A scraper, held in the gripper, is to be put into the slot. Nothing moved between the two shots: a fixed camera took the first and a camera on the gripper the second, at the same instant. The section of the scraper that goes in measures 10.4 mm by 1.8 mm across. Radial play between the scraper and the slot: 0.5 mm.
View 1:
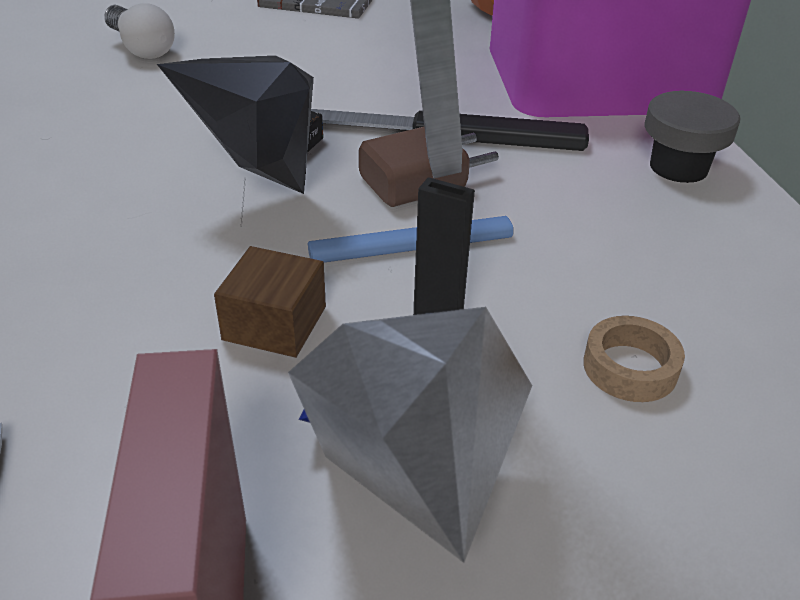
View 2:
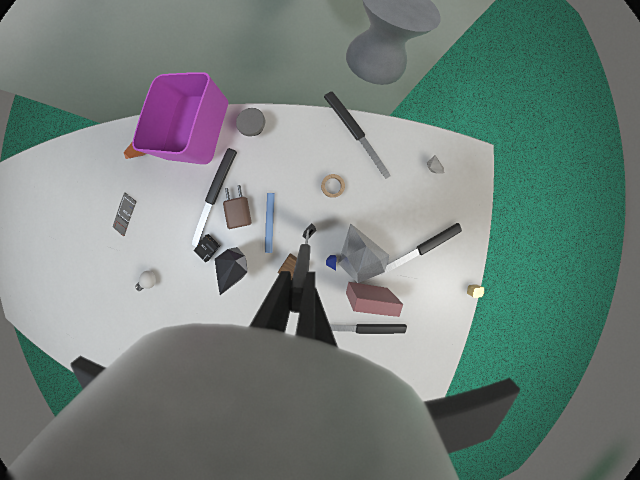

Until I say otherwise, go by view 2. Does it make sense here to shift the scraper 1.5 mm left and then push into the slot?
No. That move goes the wrong way. Tilt the scraper's back end 8° up in the image, pivoting on its tip. Turn it 38° clockwise, as seen from its back end. Shift the scraper 1.5 mm right. Then push it straight in.
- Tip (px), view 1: [447, 174]
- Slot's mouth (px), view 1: [446, 188]
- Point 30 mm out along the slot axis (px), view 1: [452, 98]
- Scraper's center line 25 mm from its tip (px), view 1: [439, 100]
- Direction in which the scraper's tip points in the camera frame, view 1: [0.12, 0.75, 0.65]
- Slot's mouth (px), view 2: [309, 233]
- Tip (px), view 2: [308, 233]
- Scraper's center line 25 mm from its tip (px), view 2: [307, 239]
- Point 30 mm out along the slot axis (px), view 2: [309, 236]
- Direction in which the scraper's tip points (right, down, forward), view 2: [-0.01, -0.26, 0.97]
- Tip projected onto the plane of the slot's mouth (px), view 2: [308, 233]
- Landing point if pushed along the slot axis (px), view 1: [446, 185]
